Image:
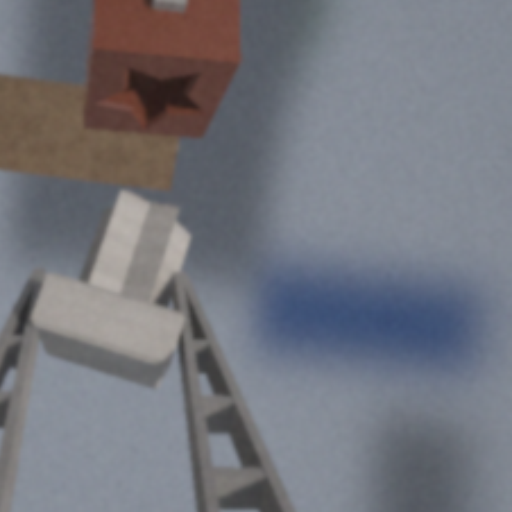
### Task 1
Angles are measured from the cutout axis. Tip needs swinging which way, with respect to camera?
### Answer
Toward the camera.
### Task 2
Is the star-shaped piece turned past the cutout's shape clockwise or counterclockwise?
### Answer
counterclockwise
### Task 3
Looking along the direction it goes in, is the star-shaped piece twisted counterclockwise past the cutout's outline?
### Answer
Yes.
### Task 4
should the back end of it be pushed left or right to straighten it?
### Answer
right
